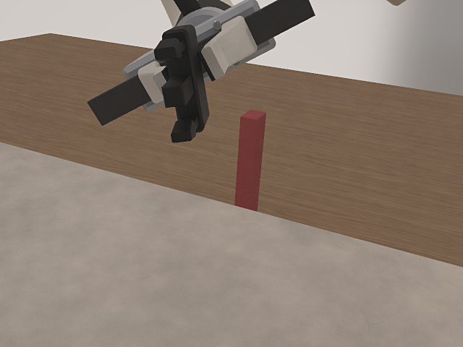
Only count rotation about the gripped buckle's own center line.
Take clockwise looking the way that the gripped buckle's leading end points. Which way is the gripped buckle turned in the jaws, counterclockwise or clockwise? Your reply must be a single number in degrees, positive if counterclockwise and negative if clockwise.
+19.0

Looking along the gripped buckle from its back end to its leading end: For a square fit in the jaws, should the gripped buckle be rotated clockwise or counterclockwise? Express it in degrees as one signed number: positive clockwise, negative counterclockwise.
+19.0
